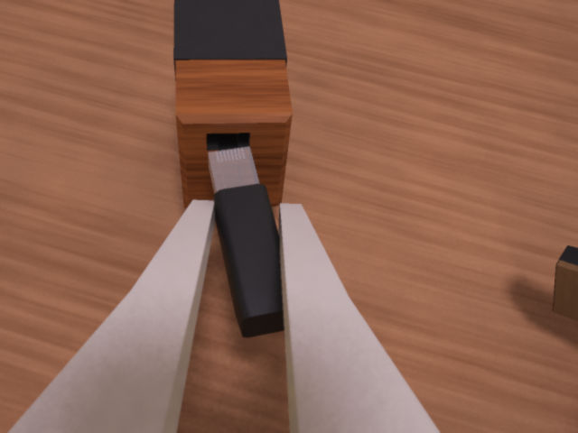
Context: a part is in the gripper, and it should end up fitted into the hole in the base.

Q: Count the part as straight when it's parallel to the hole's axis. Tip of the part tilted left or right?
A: Left

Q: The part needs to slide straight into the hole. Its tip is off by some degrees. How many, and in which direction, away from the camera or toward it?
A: 4 degrees, toward the camera.

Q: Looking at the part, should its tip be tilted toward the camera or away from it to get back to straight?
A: away

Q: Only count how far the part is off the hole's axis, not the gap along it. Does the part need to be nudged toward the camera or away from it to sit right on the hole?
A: Toward it

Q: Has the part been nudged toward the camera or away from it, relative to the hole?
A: Away from it
